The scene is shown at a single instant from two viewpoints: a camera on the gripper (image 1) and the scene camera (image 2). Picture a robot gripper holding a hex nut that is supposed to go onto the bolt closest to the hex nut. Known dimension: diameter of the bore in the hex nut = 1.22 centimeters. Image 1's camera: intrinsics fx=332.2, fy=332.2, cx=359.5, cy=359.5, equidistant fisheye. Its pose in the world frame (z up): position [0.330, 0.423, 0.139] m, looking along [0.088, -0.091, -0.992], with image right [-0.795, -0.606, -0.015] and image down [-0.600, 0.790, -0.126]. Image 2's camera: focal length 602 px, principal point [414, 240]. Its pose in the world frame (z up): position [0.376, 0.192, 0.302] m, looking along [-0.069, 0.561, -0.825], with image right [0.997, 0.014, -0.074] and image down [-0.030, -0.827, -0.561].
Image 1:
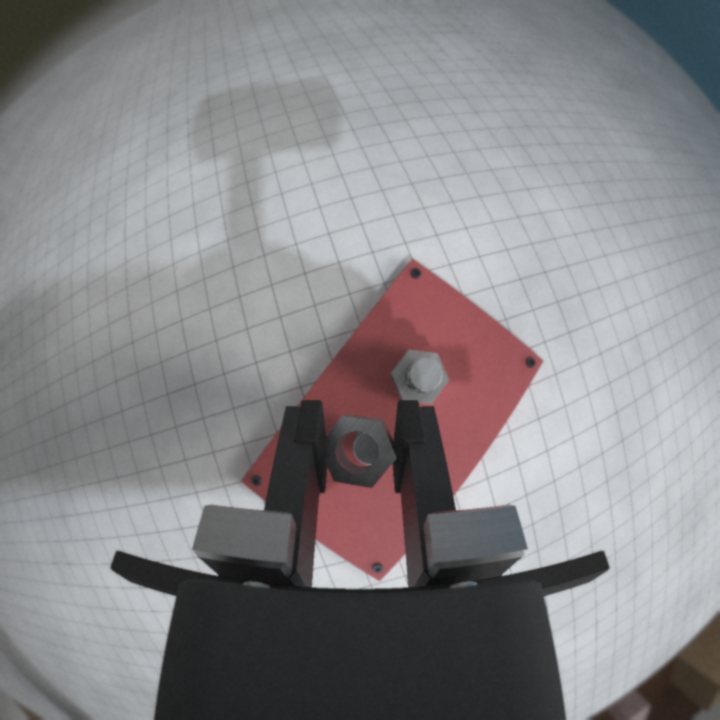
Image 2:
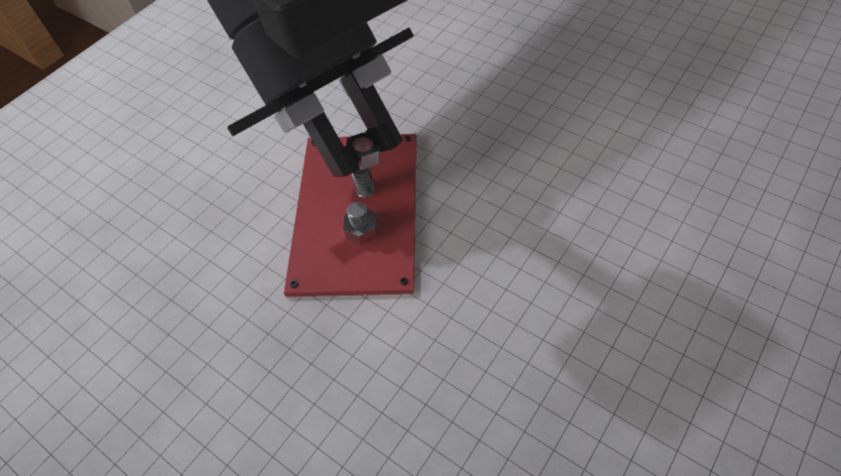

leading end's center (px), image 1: [362, 447]
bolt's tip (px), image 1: [370, 448]
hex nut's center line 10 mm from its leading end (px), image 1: [357, 452]
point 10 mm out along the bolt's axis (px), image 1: [370, 452]
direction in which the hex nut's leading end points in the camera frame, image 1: [0.16, 0.11, 0.98]
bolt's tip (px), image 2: [360, 167]
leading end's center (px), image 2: [363, 157]
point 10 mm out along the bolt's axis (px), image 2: [357, 156]
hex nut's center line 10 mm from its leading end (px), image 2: [362, 144]
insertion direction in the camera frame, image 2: [0.07, 0.56, 0.82]
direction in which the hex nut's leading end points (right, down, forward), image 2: [-0.03, 0.64, 0.77]
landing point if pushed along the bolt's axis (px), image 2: [365, 167]
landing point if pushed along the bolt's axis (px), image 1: [362, 443]
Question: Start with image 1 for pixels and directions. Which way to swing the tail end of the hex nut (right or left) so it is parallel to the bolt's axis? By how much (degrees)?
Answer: 8° right
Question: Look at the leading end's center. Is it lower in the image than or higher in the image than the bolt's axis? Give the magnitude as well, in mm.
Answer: 1.7 mm higher
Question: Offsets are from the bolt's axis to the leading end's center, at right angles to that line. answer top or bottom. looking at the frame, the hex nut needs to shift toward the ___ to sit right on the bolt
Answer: bottom
